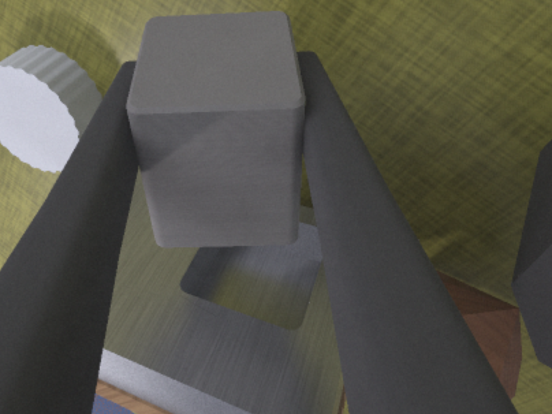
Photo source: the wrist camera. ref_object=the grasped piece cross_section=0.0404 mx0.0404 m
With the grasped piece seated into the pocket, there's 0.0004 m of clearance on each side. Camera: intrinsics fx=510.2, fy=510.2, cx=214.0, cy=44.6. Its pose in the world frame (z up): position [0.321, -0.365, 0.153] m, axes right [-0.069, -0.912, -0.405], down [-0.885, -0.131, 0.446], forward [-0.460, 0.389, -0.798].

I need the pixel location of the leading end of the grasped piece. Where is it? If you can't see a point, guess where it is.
(226, 189)
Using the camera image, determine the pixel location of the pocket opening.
(257, 258)
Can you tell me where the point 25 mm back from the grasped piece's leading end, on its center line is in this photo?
(221, 131)
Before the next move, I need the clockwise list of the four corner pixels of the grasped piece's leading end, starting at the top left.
(170, 146), (283, 142), (295, 243), (158, 246)
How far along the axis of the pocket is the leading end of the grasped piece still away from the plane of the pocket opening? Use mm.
33 mm
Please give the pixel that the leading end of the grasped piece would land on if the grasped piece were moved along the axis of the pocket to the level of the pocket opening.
(232, 263)
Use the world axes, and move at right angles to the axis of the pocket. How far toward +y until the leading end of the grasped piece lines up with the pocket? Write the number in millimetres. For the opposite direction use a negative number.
-7
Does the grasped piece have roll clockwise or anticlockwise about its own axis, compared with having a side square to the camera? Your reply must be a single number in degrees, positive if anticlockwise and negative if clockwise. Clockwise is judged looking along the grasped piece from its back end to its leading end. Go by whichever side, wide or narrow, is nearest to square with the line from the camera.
-3.4
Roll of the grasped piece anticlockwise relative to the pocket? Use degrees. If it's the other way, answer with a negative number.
22.5
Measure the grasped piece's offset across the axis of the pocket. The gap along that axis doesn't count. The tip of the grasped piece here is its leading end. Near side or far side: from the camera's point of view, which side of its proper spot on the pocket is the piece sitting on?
Near side
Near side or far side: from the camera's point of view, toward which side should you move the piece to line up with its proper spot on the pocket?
Far side
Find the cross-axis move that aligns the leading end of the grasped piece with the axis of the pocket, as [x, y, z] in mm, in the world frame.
[0.0, -7.2, -4.9]
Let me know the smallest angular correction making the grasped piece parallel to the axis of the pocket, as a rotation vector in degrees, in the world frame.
[0, 7, 3]
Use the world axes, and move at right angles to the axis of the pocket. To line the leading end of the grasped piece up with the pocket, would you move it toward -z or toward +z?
-z
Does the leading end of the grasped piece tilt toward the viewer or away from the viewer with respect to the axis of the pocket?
Away
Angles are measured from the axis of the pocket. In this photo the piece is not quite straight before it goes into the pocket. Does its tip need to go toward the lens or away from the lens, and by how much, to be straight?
Toward the lens, 7.5°
